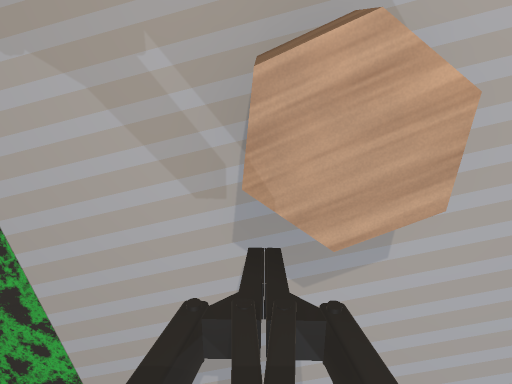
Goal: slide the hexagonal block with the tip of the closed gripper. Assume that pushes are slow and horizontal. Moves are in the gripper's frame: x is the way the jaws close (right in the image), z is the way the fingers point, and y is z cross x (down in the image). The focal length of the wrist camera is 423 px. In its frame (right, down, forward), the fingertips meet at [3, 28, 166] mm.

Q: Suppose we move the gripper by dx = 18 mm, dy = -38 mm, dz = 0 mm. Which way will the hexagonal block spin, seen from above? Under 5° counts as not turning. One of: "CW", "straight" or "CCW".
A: straight

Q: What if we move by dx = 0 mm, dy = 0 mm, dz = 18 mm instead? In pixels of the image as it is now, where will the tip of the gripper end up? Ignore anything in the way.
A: [264, 242]

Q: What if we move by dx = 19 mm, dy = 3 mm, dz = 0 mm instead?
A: [311, 271]

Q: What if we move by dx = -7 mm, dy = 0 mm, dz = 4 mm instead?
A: [246, 259]

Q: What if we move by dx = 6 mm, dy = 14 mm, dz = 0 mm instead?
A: [280, 293]

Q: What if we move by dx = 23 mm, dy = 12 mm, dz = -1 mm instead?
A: [321, 293]

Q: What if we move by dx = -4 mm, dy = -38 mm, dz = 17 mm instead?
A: [255, 159]
